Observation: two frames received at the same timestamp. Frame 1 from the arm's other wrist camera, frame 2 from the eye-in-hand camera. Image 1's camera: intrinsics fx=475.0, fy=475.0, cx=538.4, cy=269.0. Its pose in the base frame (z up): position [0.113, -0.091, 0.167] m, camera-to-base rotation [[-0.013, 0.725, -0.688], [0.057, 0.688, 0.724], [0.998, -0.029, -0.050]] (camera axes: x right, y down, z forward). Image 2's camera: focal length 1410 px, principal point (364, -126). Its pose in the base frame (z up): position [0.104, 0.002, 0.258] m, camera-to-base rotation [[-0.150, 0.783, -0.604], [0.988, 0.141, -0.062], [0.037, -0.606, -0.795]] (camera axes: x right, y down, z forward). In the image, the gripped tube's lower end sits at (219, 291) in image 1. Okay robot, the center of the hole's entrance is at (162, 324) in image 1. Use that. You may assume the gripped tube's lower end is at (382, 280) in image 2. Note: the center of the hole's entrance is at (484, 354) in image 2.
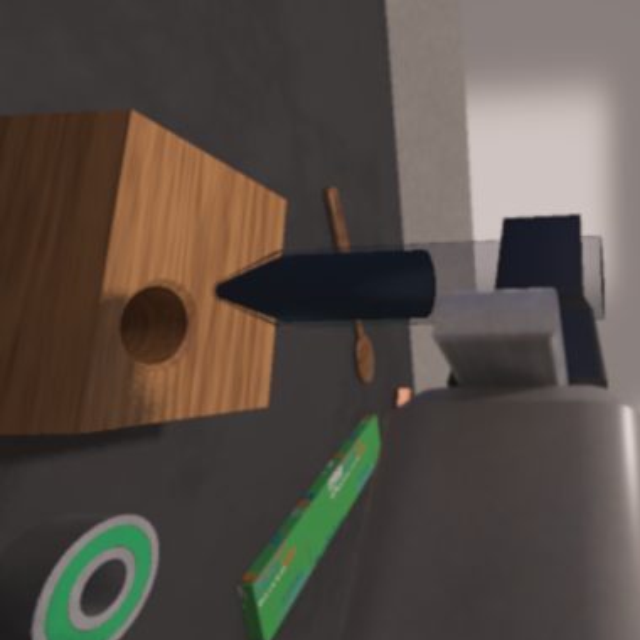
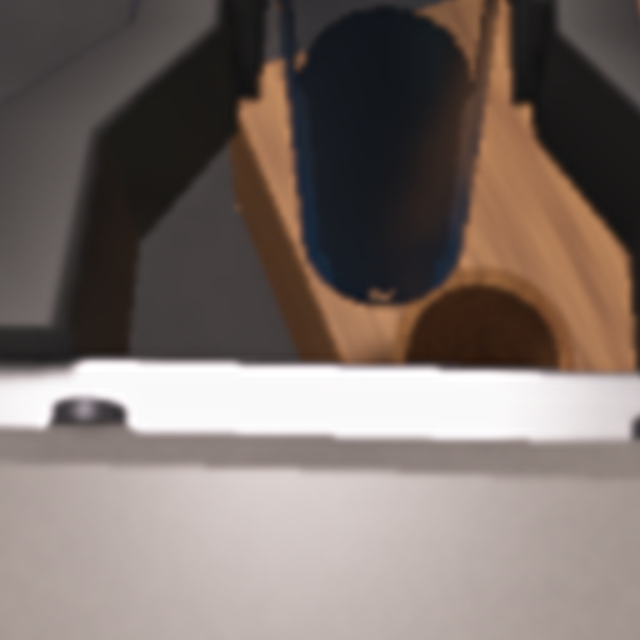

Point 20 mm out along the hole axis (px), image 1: (227, 323)
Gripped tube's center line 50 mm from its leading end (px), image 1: (400, 284)
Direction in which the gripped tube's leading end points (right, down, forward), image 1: [-0.99, 0.04, 0.09]
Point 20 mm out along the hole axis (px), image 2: (499, 306)
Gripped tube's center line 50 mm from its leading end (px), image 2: (385, 110)
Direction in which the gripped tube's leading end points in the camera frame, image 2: [0.00, 0.59, 0.81]
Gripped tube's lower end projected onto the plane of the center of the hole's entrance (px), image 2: (373, 349)
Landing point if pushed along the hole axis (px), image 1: (120, 293)
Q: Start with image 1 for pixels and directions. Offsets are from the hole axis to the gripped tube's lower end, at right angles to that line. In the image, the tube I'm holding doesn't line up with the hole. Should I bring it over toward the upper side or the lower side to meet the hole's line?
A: lower
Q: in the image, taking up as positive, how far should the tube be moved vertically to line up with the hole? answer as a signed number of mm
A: -9 mm
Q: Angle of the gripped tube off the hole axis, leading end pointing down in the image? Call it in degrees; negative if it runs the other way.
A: 0
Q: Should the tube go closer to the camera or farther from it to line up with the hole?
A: Farther
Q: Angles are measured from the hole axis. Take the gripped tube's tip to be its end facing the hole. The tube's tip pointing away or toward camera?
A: away
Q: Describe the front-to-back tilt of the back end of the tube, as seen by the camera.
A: Leaning toward the camera
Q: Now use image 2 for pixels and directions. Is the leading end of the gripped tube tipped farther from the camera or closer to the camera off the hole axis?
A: Farther
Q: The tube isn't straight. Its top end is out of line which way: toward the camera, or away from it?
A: toward
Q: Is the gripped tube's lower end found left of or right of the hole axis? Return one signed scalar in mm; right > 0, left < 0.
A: -16
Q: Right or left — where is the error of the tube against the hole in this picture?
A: Left
